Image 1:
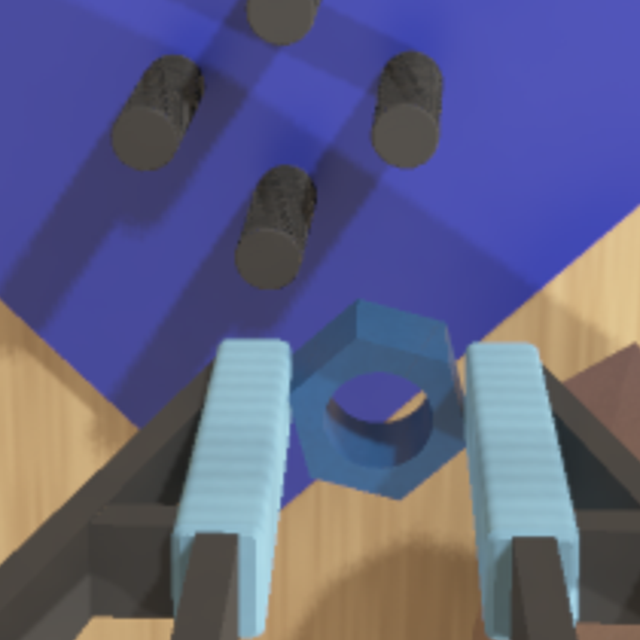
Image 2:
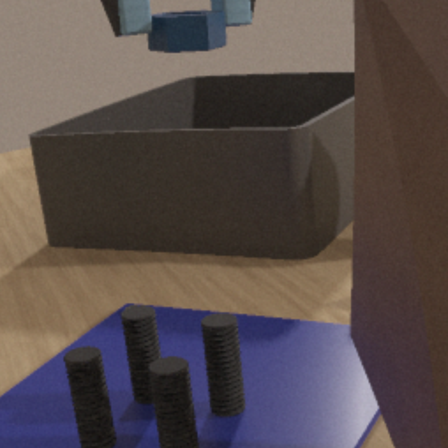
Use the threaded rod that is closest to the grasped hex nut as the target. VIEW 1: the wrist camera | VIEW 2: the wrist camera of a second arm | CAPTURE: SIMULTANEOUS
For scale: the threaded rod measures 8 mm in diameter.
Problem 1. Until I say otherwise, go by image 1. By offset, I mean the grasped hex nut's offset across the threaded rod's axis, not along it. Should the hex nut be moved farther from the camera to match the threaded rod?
No

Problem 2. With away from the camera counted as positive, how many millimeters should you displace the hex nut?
-0.7 mm

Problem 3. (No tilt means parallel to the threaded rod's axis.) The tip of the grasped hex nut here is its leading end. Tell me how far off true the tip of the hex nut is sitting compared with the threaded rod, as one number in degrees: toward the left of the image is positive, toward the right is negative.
3°

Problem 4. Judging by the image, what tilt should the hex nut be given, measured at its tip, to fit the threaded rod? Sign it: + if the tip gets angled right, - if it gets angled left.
3°
